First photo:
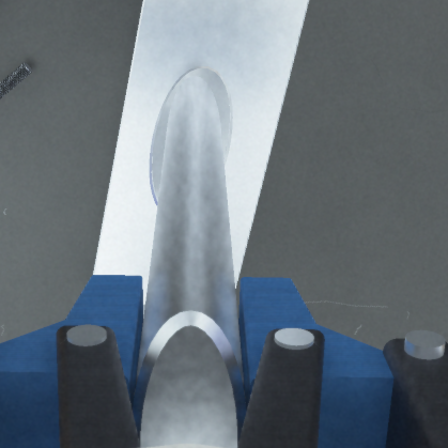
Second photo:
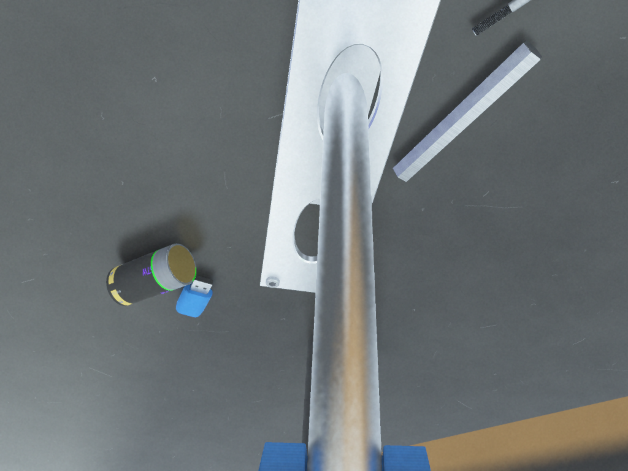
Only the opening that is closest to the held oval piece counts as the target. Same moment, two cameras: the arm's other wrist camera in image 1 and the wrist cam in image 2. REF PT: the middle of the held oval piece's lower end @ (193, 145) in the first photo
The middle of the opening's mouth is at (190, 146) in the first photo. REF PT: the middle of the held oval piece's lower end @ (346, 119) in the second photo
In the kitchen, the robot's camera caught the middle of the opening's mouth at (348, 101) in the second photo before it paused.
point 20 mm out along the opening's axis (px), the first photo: (189, 168)
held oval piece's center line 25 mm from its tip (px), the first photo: (193, 175)
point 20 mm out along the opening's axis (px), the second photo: (348, 140)
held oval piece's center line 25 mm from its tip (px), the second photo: (345, 172)
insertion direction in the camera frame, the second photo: [0.04, -0.75, 0.66]
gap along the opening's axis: 0.67 cm
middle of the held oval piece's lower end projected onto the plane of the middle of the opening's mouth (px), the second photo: (346, 106)
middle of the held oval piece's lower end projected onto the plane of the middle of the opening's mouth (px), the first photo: (193, 138)
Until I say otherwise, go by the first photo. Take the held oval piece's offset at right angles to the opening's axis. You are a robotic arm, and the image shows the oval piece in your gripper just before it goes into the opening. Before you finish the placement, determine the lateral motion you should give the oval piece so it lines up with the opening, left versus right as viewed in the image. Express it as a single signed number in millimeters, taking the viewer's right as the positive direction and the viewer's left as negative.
-0.9 mm
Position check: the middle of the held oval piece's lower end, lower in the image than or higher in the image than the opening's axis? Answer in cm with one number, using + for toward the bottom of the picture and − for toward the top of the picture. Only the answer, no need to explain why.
-0.19
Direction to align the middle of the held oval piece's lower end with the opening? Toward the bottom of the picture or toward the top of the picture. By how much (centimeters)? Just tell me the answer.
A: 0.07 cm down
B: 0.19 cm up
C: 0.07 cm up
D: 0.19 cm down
D
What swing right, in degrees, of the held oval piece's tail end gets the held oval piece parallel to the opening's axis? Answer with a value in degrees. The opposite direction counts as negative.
0.0
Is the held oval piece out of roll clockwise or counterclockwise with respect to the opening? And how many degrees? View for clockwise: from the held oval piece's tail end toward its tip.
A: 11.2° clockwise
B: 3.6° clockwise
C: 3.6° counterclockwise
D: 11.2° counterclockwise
D
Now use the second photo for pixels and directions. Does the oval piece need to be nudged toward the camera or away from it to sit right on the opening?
Toward it
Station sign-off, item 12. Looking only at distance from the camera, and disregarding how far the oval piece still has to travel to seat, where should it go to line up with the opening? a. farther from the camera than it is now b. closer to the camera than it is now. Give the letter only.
b
